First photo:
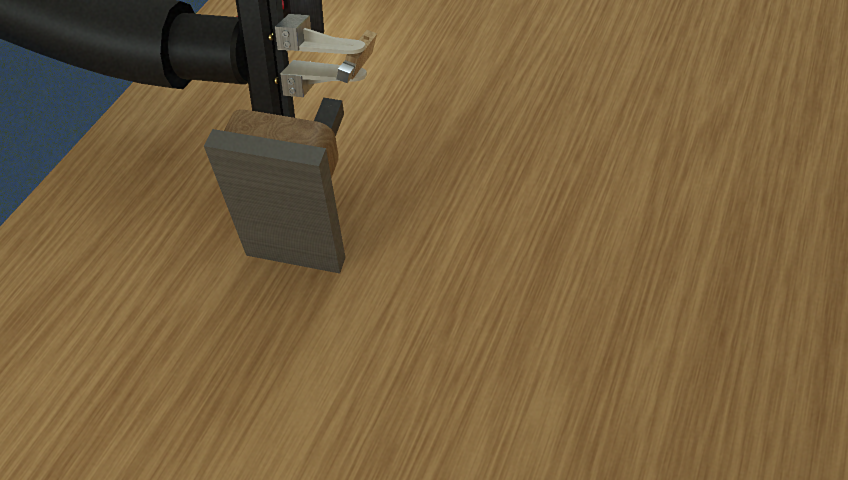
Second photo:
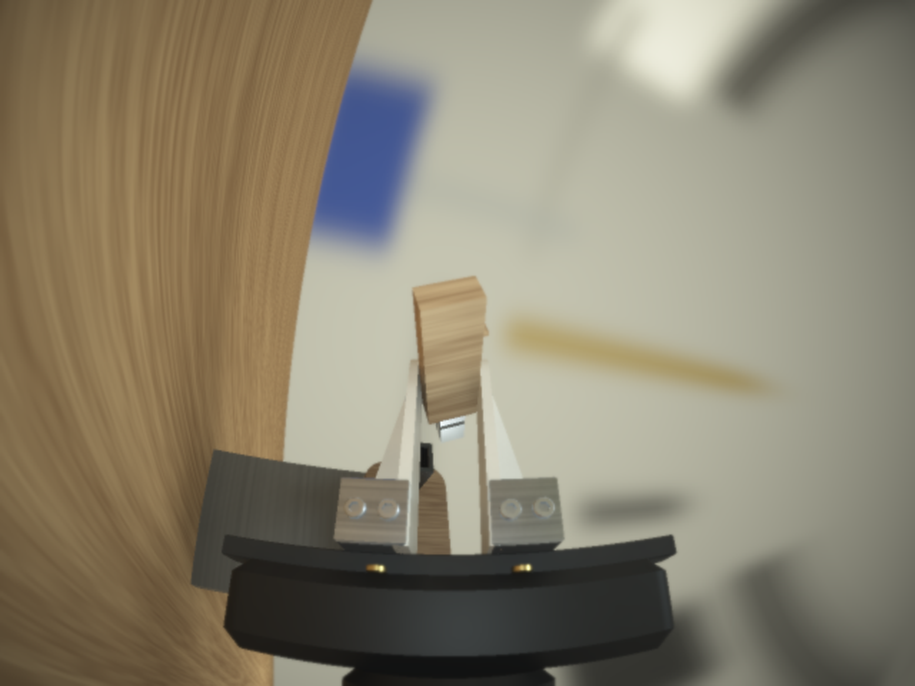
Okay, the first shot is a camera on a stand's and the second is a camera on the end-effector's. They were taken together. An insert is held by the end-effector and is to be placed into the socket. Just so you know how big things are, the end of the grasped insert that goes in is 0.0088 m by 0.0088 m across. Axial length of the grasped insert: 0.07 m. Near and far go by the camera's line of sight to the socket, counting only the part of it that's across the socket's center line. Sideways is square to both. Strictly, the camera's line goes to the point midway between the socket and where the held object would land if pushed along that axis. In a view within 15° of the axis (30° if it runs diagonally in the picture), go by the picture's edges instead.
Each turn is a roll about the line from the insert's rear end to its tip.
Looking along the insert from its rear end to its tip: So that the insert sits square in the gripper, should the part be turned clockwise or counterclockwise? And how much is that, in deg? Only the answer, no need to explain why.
clockwise, 16°
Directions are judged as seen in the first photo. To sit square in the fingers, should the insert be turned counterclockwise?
yes
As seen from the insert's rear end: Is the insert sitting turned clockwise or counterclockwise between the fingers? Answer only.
counterclockwise
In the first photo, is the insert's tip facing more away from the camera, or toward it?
toward
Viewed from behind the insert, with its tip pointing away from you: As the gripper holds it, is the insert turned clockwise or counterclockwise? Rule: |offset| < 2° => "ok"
counterclockwise
